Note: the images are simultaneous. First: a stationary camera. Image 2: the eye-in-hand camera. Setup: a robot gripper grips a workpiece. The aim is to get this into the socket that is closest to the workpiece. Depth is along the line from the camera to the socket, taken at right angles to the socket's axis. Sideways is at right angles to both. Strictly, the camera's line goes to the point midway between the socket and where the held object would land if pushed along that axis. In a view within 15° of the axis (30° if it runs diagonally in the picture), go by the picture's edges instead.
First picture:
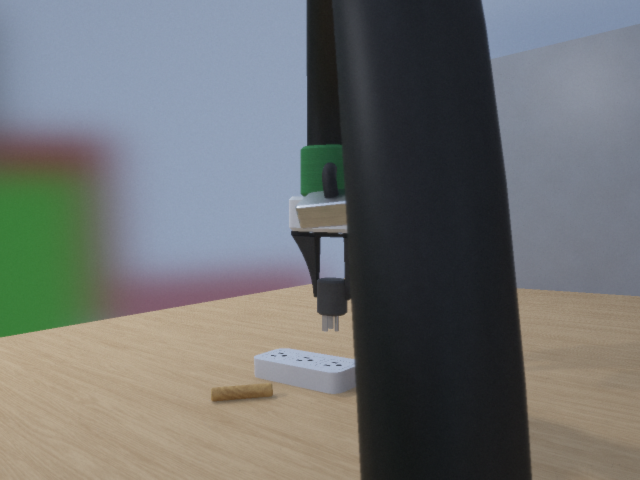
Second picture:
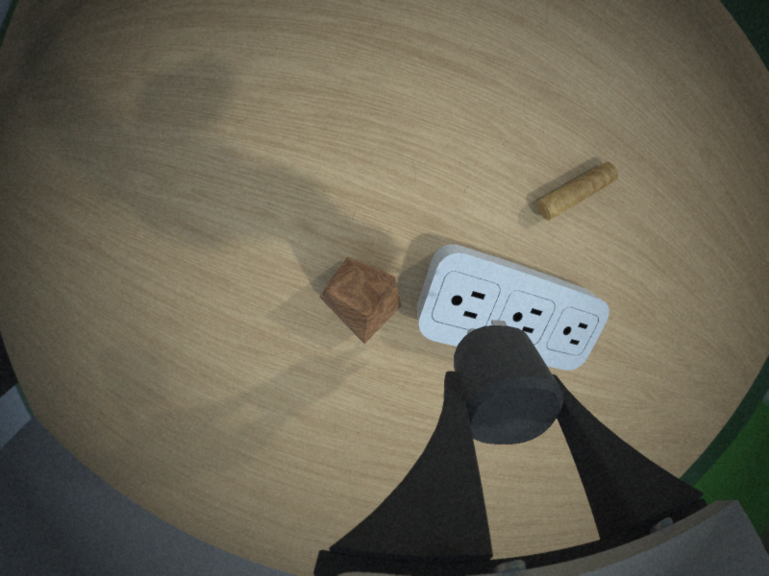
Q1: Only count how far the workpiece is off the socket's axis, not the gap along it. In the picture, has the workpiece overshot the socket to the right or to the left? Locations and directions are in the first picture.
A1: It has overshot to the left.
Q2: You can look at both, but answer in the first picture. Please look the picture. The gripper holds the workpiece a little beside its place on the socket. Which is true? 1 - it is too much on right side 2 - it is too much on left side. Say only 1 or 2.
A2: 2
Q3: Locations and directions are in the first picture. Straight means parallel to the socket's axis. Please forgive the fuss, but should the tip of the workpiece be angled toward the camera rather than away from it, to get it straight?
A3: Yes
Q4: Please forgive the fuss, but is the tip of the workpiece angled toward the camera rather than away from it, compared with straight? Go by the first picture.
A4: No
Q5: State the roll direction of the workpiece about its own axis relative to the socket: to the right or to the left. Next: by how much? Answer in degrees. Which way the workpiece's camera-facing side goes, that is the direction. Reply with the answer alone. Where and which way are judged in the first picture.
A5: 12° right
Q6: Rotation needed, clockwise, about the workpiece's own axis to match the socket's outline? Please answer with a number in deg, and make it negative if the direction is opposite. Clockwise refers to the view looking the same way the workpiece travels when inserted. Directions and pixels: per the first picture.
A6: +12
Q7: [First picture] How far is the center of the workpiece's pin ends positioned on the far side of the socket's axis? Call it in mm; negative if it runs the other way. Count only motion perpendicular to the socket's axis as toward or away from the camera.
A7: -1
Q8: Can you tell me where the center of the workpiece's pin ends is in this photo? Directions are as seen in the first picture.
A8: (332, 330)
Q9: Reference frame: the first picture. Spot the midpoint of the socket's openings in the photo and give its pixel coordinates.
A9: (334, 364)
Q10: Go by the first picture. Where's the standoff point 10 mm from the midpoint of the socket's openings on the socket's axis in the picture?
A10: (334, 355)
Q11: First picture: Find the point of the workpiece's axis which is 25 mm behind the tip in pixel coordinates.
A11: (332, 307)
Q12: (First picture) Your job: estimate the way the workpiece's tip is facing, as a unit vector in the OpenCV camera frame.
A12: [0.00, 1.00, 0.08]
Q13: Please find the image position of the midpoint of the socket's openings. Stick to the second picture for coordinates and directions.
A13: (466, 303)
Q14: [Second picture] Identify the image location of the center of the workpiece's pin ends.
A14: (484, 333)
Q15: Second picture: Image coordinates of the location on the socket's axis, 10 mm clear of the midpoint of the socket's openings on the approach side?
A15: (469, 310)
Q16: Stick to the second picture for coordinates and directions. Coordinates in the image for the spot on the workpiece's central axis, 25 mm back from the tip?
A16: (496, 363)
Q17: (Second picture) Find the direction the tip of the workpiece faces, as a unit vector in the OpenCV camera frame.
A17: [0.10, -0.34, 0.93]
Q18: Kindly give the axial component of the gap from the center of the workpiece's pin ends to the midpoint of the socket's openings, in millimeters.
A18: 38
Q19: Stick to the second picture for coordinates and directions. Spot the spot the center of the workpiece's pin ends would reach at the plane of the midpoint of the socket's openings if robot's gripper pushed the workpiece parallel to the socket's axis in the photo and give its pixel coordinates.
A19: (467, 300)
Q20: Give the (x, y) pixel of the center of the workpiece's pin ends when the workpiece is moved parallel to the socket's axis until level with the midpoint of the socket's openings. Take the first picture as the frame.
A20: (333, 364)
